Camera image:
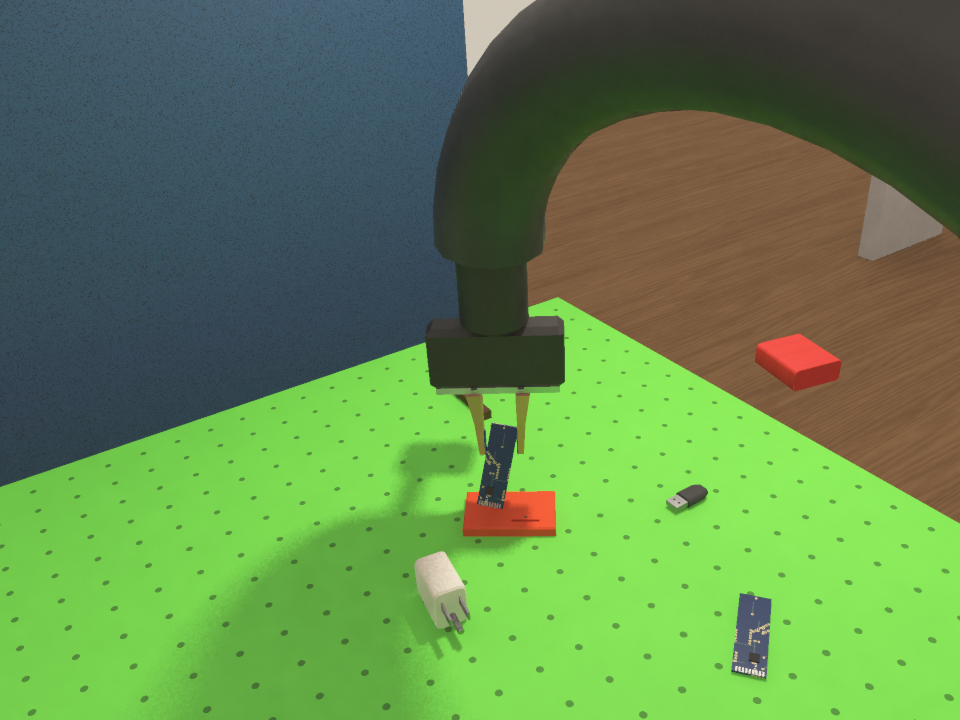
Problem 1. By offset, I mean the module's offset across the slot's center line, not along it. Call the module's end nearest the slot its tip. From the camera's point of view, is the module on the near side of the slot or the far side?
The far side.
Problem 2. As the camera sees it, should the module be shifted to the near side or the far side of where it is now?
the near side
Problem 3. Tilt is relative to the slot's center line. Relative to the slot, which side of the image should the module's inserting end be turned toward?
Right
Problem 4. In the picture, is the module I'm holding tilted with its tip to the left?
Yes
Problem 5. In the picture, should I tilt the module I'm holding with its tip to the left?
No
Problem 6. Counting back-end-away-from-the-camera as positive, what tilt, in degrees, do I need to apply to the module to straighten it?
-17.3 degrees
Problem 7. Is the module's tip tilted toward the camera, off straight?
Yes.
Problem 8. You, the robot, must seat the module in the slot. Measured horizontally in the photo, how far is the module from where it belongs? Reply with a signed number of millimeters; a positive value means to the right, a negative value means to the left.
-26.9 mm
